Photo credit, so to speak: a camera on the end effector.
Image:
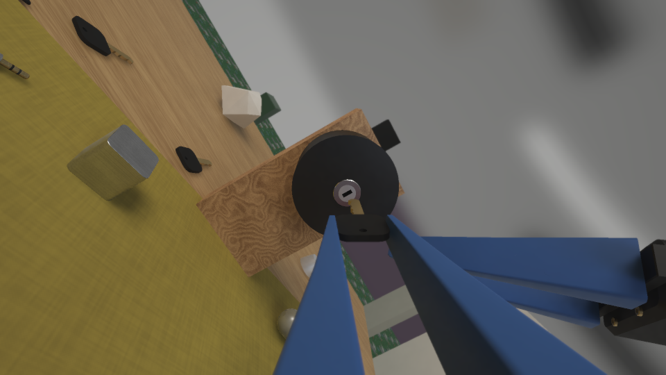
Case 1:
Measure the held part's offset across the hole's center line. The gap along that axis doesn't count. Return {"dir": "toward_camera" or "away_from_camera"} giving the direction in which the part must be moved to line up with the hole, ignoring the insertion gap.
{"dir": "away_from_camera"}

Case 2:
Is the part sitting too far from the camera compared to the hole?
No

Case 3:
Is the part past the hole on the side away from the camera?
No

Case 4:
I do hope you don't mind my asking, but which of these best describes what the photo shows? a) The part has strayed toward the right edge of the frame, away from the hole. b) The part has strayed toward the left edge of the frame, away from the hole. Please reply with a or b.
a

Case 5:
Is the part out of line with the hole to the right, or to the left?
right

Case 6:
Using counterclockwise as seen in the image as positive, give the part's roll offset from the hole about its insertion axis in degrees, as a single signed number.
-29.8
